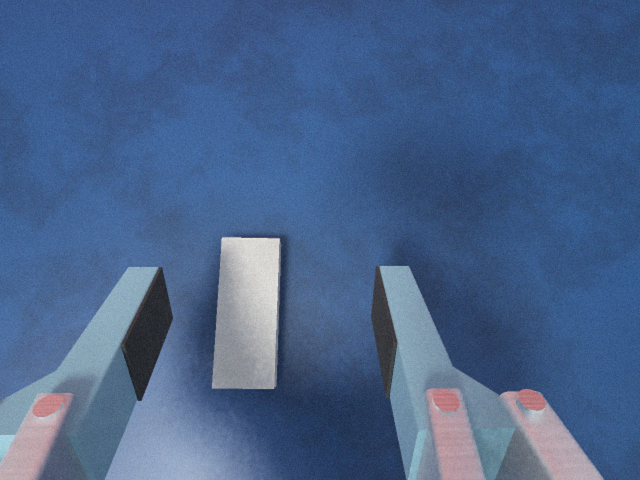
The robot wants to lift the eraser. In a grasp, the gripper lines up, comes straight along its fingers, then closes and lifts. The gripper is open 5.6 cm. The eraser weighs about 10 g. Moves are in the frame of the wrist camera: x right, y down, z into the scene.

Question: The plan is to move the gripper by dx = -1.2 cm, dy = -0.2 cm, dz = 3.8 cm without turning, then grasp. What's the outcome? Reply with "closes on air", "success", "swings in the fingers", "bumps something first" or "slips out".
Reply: success
